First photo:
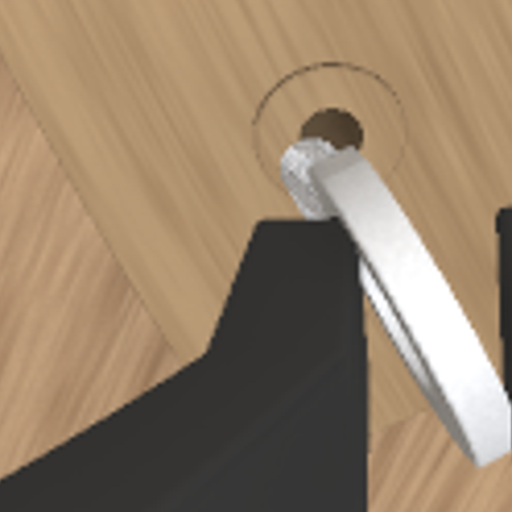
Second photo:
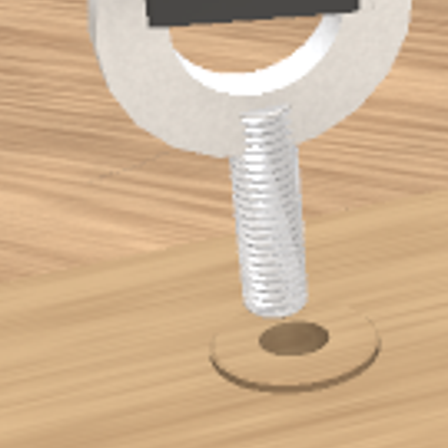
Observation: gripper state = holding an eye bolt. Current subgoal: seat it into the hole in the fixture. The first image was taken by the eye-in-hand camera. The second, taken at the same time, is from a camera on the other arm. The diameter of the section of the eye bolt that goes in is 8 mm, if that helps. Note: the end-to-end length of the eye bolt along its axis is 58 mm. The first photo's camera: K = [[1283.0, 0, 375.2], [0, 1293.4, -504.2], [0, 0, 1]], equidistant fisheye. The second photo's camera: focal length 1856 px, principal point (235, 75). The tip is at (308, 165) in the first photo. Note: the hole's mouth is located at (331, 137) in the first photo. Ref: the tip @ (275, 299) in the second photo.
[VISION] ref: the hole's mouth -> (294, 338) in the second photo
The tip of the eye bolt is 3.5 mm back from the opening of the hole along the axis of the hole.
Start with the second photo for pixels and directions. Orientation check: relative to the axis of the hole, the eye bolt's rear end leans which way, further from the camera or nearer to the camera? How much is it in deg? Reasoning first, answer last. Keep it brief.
If it were straight, the eye bolt would be seen about 62° from end-on
It's seen about 53° from end-on
Its rear end leans 62 - 53 = 9° nearer to the camera, so its tip points further from the camera
Answer: Nearer, 9 degrees
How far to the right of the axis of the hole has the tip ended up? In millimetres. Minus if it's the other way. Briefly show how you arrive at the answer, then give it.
Tip at (275, 299), hole at (294, 338)
Gap along the axis ≈ 3.5 mm
Pushed straight in, it lands at (277, 325)
Its miss has a component of 15.1 px to the left
Scale that way ≈ 8.38 px/mm
Offset = 15.1 / 8.38 = 1.8 mm
Answer: -1.8
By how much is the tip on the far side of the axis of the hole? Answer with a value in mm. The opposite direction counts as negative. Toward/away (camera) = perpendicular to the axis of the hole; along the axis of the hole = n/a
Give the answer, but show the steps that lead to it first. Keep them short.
The second photo: tip at (275, 299), hole at (294, 338)
The first photo: tip at (308, 165), hole at (331, 137)
Let g be the gap along the axis, d the offset away from the second photo's camera, and s the offset to the right in the second photo
s ≈ -1.8 mm
In the second photo it looks 4.8 mm out along the axis: 0.87 g + 0.49 d = 4.8
In the first photo it looks -3.8 mm across the axis (right is positive): -0.99 d + 0.1 s = -3.8
Solving: g = 3.5 mm, d = 3.7 mm
Answer: +3.7
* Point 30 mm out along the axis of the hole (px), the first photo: (362, 242)
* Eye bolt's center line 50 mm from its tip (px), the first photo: (444, 354)
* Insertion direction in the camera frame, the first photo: [-0.14, 0.09, 0.99]
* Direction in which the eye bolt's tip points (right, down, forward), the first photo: [-0.30, 0.12, 0.95]
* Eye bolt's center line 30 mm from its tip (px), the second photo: (258, 85)
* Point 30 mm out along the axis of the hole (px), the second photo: (274, 106)
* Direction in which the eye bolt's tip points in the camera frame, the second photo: [0.08, 0.86, 0.50]
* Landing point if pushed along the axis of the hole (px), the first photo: (306, 154)
